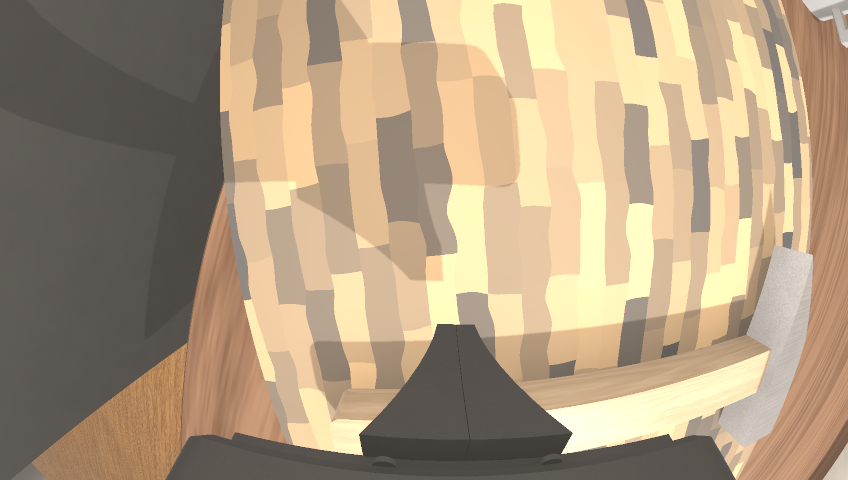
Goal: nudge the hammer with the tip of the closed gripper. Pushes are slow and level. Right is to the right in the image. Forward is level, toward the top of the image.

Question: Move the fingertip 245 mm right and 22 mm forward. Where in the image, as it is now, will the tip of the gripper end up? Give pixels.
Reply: [830, 259]

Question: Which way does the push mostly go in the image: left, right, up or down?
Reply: right

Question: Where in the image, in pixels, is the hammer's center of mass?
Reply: [755, 370]

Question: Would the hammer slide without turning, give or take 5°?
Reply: No.

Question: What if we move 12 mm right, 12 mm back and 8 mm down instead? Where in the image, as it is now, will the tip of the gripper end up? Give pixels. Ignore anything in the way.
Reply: [483, 354]
